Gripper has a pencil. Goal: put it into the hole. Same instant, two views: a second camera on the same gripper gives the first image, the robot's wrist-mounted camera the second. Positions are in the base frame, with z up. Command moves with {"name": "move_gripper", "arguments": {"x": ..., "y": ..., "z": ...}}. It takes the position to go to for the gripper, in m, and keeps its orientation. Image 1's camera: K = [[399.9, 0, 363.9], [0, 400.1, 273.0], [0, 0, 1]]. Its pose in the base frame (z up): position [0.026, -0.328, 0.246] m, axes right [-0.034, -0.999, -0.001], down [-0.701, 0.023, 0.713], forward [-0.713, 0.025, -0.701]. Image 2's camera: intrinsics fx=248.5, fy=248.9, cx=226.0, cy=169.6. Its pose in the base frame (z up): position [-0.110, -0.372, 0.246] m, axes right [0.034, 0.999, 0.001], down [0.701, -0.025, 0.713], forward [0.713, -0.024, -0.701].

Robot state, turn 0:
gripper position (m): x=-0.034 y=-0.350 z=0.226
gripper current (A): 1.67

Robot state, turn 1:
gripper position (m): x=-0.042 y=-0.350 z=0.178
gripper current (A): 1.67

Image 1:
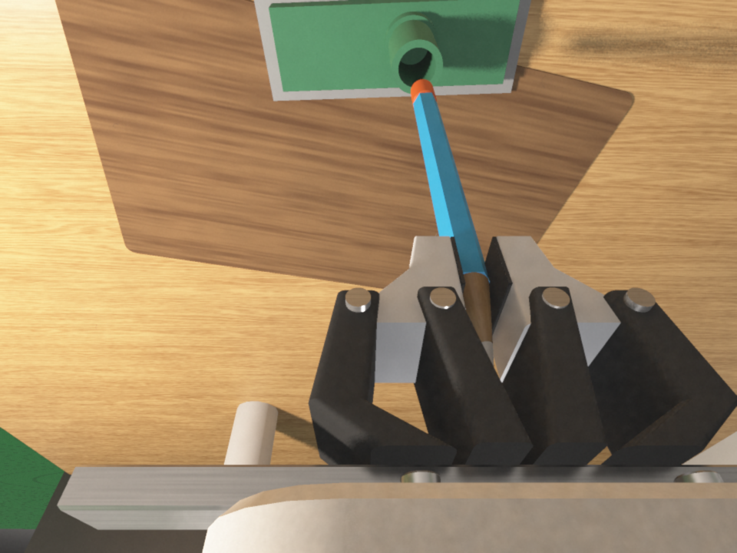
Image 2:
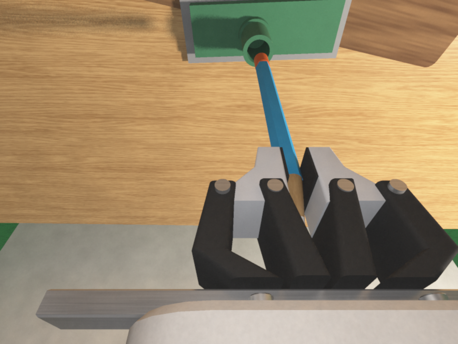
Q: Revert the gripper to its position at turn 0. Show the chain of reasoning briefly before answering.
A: Now at x=-0.042 y=-0.350 z=0.178
Move by x=0.008 y=0.000 z=0.048
x: -0.042 + 0.008 = -0.034
y: -0.350 + 0.000 = -0.350
z: 0.178 + 0.048 = 0.226
Answer: {"name": "move_gripper", "arguments": {"x": -0.034, "y": -0.350, "z": 0.226}}
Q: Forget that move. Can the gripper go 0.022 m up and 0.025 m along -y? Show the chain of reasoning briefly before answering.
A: Now at x=-0.042 y=-0.350 z=0.178
Move by x=0.000 y=-0.025 z=0.022
x: -0.042 + 0.000 = -0.042
y: -0.350 - 0.025 = -0.375
z: 0.178 + 0.022 = 0.200
Answer: {"name": "move_gripper", "arguments": {"x": -0.042, "y": -0.375, "z": 0.200}}
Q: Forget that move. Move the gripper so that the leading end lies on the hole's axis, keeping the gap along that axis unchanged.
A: {"name": "move_gripper", "arguments": {"x": -0.040, "y": -0.350, "z": 0.178}}
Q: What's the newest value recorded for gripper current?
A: 1.67 A
